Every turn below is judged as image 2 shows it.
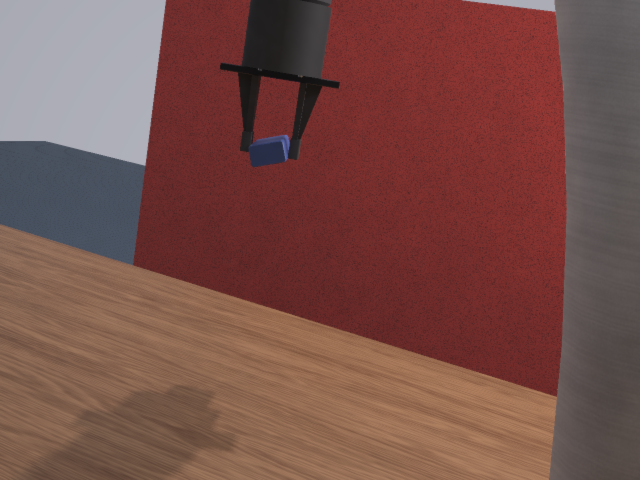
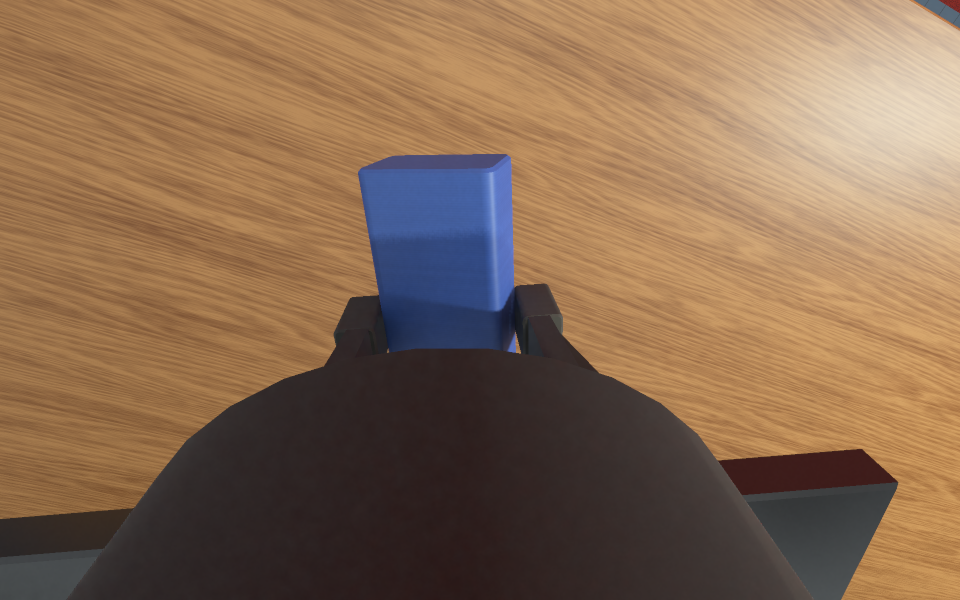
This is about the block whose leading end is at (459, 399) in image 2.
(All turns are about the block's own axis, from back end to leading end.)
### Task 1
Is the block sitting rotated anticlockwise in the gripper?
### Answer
no
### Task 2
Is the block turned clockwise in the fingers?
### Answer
yes
